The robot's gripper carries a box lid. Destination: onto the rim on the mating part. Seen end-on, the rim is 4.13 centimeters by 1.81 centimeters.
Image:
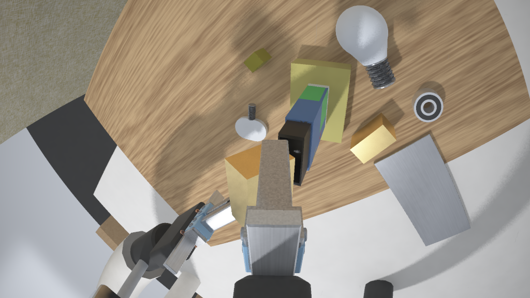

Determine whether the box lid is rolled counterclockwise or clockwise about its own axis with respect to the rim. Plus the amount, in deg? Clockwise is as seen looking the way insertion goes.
0°
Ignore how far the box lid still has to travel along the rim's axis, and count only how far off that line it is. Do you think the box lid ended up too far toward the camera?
No
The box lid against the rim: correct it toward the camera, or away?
toward the camera
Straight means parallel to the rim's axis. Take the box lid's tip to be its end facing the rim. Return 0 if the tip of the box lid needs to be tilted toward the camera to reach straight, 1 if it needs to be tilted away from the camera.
1
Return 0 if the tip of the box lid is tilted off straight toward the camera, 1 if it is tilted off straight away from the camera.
0
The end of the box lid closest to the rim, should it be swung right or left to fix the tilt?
It should be swung left.
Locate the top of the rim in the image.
[290, 161]
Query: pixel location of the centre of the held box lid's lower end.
[281, 179]
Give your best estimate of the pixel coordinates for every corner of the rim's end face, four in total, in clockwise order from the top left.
[278, 133], [304, 137], [300, 186], [277, 181]
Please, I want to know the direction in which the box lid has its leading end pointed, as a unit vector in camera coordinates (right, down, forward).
[0.81, -0.32, 0.49]
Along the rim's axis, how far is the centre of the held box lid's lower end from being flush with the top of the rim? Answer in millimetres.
18.2 mm
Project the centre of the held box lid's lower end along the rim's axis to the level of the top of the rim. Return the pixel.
[288, 163]
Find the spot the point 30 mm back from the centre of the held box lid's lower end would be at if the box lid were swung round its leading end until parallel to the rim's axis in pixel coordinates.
[265, 210]
